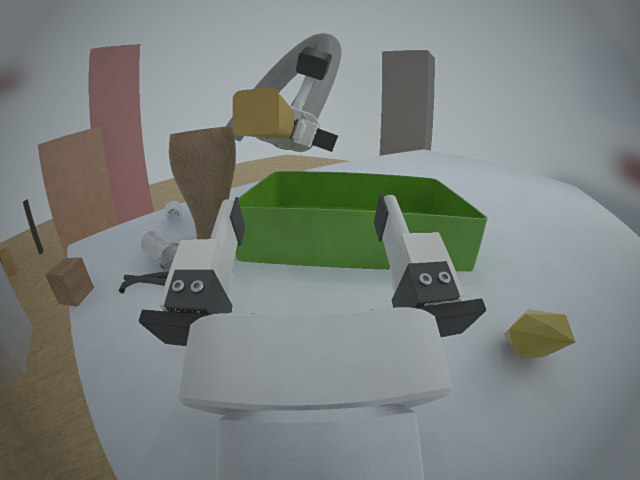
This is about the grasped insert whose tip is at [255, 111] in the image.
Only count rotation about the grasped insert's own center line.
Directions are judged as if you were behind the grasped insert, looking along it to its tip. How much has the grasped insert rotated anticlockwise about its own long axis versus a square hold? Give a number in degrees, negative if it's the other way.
-20

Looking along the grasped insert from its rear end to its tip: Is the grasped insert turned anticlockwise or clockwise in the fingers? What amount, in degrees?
clockwise, 20°

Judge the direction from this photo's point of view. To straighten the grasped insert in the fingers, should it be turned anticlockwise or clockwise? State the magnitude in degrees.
clockwise, 20°

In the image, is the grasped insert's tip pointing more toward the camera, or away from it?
toward
